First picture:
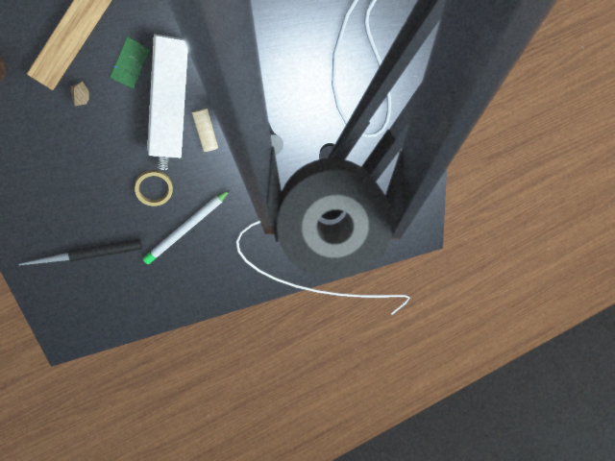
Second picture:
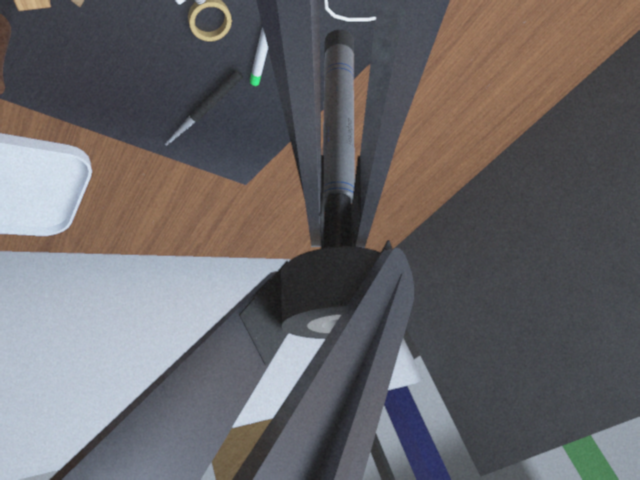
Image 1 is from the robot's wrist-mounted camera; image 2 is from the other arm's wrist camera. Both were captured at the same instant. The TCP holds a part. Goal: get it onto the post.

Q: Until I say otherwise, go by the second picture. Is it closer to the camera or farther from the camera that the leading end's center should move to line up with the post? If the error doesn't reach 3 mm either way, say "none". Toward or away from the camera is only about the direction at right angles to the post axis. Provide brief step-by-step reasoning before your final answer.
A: The second picture: leading end at (337, 268), post at (337, 263)
The first picture: leading end at (330, 208), post at (330, 207)
Let g be the gap along the axis, d the offset away from the second picture's camera, and s the offset to the right in the second picture
s ≈ -0.1 mm
In the second picture it looks 1.6 mm out along the axis: 0.94 g + 0.35 d = 1.6
In the first picture it looks 0.4 mm out along the axis: 0.31 g + 0.8 d + 0.51 s = 0.4
Solving: g = 1.7 mm, d = -0.1 mm
So: none
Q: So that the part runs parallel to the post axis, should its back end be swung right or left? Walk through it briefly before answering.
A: Leading end at (337, 268)
10 mm back along its center line: (339, 299)
If it were straight, that would be at (336, 299)
The difference has a component of 2.5 px right
At about 3.29 px/mm, that's 2.5 / 3.29 = 0.8 mm
Its back end leans asin(0.8 / 10) = 5° that way, so its leading end points left
So: left
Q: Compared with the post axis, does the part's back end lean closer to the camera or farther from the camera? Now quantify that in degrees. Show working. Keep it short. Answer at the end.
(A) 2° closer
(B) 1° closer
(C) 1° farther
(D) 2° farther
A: If it were straight, the part would be seen about 70° from end-on
It's seen about 68° from end-on
Its back end leans 70 - 68 = 2° closer to the camera, so its leading end points farther from the camera
So: A
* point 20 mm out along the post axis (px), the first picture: (330, 228)
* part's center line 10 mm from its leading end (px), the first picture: (332, 218)
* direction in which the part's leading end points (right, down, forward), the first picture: [-0.02, -0.35, 0.94]
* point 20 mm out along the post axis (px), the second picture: (337, 326)
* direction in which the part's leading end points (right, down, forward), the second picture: [-0.04, -0.89, 0.45]
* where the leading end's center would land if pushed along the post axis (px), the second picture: (337, 263)
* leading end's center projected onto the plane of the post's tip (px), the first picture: (330, 207)
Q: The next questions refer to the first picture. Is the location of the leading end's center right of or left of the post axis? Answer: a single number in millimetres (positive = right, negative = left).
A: 0.0
